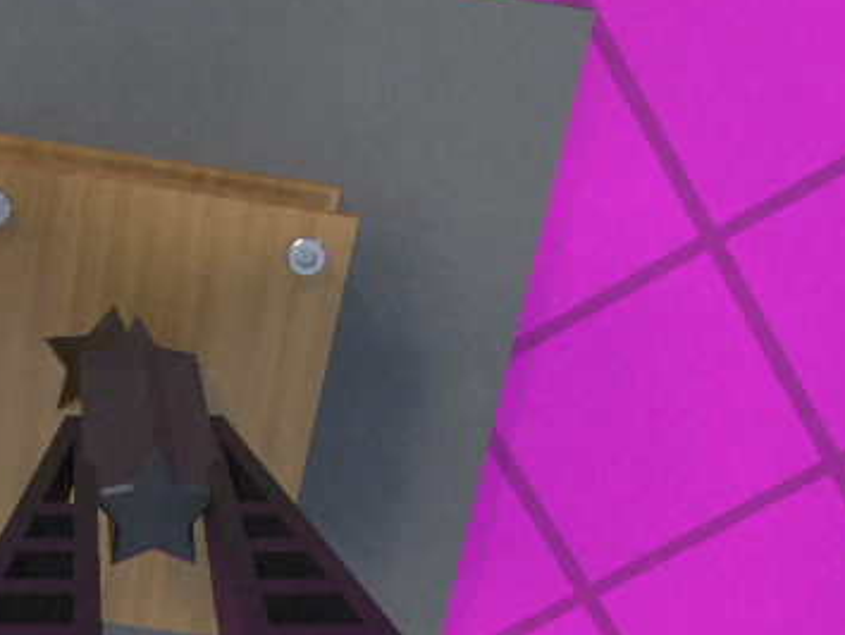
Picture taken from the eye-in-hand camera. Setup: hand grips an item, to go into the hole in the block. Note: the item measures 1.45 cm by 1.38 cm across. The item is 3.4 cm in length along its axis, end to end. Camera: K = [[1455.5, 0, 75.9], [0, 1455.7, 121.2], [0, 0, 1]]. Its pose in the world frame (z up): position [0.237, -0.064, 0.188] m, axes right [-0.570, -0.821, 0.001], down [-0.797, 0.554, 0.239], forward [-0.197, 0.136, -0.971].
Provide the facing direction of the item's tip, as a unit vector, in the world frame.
[0.03, -0.01, -1.00]
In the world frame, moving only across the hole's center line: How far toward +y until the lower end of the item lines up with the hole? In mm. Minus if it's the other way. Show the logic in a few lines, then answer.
Move to the right ≈ -4.1 mm, along [-0.51, -0.86, 0.00]
Move away from the viewer ≈ -0.6 mm, along [-0.86, 0.51, 0.00]
y: -4.1 × -0.86 + -0.6 × 0.51 = 3.2 mm
=> +3.2
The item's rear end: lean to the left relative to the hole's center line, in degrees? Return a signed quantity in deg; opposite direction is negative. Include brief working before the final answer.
Tip at (136, 369)
30 mm back along its center line: (151, 492)
If it were straight, that would be at (148, 485)
The difference has a component of 2.5 px to the right
At about 9.55 px/mm, that's 2.5 / 9.55 = 0.3 mm
Its rear end leans asin(0.3 / 30) = 1° that way, so its tip points to the left
=> -1
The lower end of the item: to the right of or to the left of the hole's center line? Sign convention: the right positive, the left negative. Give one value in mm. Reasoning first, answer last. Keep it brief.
Tip at (136, 369), hole at (103, 366)
Gap along the axis ≈ 0.3 mm
Pushed straight in, it lands at (136, 368)
Its miss has a component of 32.9 px to the right
Scale that way ≈ 8.01 px/mm
Offset = 32.9 / 8.01 = 4.1 mm
=> +4.1
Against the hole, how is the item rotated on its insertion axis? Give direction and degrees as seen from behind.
Anticlockwise 9°
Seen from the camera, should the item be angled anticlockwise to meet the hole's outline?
No
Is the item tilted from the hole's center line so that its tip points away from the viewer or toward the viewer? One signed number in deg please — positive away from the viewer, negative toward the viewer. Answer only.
-2
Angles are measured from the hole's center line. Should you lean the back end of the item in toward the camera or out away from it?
toward
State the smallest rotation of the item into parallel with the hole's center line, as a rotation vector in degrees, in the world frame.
[0, 2, 0]
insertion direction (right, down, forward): [0.00, -0.24, 0.97]
